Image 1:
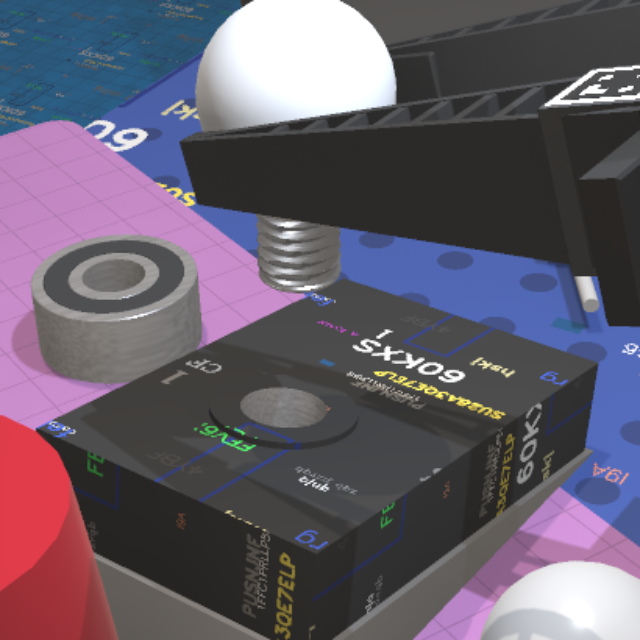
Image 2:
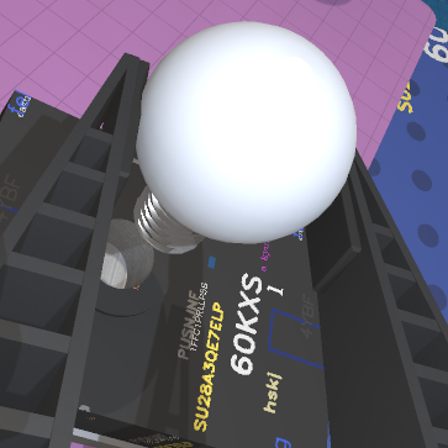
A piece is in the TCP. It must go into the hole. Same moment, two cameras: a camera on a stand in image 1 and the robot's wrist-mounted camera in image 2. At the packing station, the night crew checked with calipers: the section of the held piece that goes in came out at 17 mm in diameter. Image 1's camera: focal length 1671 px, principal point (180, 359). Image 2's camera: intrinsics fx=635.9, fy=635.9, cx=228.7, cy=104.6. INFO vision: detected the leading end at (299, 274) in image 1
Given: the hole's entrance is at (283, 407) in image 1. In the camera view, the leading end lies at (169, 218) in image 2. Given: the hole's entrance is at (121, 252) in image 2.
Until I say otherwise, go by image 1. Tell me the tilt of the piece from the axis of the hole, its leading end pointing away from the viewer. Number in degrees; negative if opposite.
+7

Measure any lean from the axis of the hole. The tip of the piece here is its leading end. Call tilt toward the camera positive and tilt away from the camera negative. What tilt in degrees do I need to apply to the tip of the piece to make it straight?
+7°

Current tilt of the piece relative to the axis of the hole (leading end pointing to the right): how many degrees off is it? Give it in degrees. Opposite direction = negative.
+5

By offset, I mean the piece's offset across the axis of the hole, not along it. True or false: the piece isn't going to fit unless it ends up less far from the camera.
False
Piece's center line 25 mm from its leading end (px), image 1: (296, 160)
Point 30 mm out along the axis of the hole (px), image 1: (293, 276)
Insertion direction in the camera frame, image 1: [-0.04, 0.90, 0.43]
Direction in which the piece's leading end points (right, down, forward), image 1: [0.06, 0.85, 0.53]
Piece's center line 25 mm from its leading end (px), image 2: (213, 167)
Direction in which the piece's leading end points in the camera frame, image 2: [-0.40, 0.52, 0.75]
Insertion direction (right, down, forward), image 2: [-0.53, 0.46, 0.71]
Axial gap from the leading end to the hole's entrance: 31.9 mm
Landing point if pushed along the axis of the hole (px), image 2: (111, 260)
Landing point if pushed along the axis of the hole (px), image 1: (288, 415)

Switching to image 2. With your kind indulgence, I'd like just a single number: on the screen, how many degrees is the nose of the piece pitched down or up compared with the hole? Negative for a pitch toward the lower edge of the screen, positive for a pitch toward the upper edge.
-2°

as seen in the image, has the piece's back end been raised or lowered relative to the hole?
it's been raised.
